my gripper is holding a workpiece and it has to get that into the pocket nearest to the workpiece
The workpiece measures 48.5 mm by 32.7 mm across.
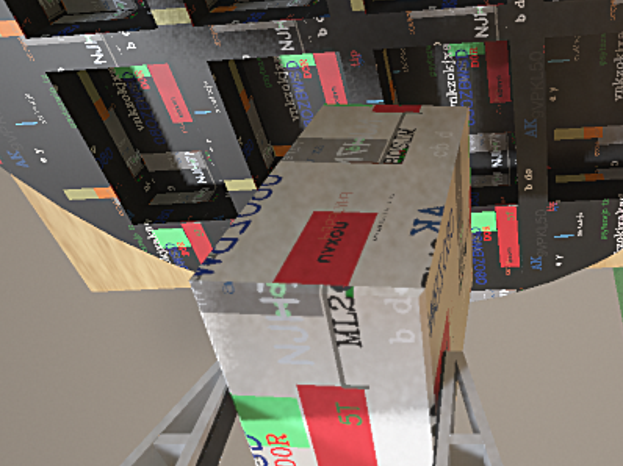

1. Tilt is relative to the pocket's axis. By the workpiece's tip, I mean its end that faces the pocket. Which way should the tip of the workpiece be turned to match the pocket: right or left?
Left
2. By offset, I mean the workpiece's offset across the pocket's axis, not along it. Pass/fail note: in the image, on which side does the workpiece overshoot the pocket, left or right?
Left
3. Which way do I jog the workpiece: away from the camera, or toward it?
toward
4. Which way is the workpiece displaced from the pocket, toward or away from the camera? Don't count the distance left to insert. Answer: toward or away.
away
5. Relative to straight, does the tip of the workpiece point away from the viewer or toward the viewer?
away
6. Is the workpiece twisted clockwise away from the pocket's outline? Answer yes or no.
Yes
